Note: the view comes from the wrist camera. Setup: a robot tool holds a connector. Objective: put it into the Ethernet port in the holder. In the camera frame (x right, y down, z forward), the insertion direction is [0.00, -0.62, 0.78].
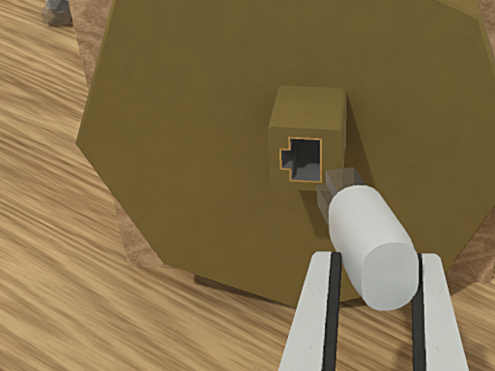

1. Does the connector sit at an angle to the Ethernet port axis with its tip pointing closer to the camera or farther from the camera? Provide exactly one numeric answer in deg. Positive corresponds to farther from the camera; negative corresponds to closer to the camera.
17

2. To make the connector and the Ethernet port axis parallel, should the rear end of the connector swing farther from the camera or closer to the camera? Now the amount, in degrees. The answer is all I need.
Farther, 17°

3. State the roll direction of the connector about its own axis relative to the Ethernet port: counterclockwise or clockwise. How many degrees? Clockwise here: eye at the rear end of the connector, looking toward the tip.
Counterclockwise, 2°

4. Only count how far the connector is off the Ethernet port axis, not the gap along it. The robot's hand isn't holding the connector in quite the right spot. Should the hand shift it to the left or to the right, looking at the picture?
It should shift it to the left.

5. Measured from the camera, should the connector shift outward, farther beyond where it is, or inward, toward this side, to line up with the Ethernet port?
Inward

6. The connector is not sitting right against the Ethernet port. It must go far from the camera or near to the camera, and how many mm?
Near to the camera, by 2 mm.

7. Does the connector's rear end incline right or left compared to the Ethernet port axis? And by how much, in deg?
Right, 14°

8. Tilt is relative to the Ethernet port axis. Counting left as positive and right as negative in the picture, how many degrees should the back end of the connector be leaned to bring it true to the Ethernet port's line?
14°
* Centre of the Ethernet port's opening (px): (305, 160)
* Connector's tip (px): (340, 191)
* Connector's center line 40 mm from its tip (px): (388, 274)
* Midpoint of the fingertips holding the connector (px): (376, 258)
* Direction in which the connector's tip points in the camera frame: [-0.29, -0.40, 0.87]
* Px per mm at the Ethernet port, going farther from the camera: 3.5
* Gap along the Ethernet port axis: 8 mm
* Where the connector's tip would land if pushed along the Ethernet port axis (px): (342, 171)
